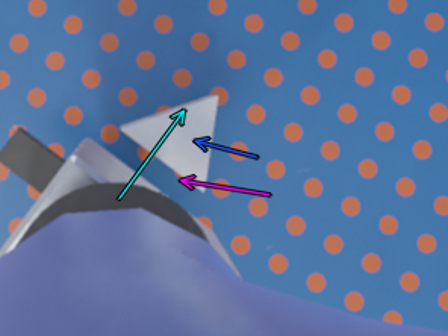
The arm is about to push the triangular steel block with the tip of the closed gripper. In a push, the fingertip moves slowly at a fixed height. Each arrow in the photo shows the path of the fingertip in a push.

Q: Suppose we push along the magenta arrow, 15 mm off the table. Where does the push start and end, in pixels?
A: From (269, 194) to (181, 180)

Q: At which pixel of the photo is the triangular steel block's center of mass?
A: (178, 136)

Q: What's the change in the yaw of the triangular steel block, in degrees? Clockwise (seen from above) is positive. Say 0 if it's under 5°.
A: 34
